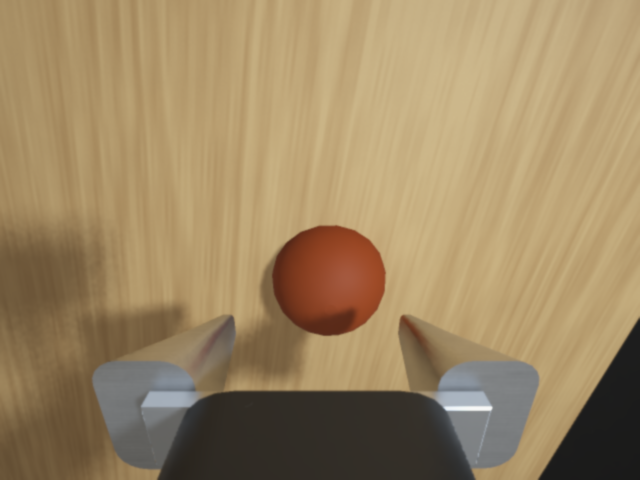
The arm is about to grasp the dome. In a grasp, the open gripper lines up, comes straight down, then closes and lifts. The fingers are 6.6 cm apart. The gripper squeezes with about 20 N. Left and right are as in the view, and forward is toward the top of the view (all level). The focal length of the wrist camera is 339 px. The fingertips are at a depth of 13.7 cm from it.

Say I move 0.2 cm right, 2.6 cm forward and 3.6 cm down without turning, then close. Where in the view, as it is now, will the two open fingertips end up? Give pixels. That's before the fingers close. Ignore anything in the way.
(250, 232) and (390, 232)

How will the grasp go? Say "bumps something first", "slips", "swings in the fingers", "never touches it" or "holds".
never touches it
